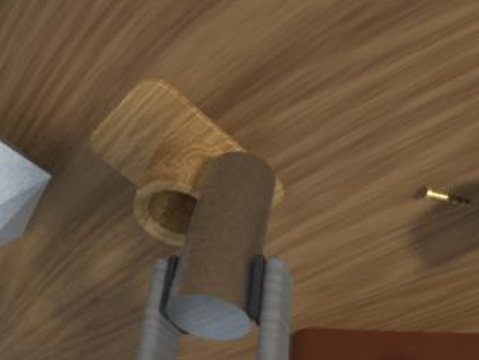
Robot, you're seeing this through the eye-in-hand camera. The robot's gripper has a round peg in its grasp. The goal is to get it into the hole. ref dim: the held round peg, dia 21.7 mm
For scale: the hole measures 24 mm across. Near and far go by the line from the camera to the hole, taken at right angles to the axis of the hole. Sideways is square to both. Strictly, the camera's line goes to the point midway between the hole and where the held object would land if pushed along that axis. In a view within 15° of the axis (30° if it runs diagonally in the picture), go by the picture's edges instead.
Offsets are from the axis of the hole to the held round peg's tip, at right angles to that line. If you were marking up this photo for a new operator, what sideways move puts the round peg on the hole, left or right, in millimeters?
Left, 16.9 mm

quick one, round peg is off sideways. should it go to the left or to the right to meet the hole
to the left

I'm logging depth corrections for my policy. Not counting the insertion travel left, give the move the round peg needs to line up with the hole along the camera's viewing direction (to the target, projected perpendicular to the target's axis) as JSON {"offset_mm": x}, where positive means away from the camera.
{"offset_mm": 32.6}

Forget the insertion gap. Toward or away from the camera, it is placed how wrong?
Too much toward the camera
